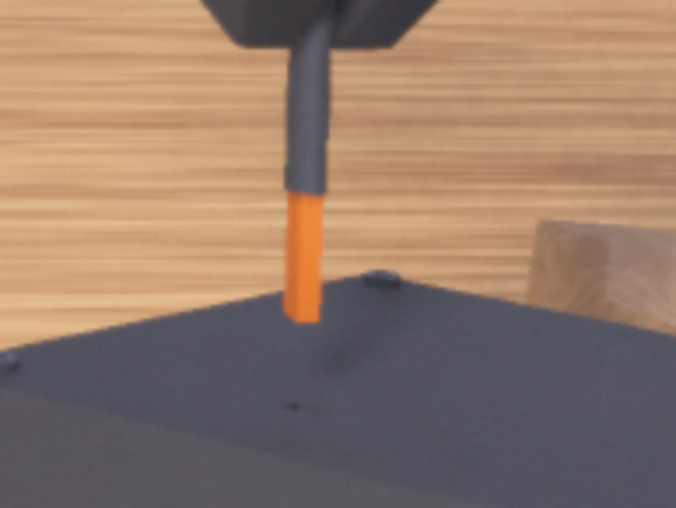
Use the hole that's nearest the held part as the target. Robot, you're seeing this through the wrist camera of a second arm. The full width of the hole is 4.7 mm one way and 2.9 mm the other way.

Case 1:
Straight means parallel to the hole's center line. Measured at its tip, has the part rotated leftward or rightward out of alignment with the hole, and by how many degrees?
Rightward, 2°
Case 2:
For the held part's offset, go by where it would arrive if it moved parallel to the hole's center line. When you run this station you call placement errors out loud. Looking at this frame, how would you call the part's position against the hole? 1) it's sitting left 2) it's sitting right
1
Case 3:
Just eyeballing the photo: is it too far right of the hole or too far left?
It's too far left.
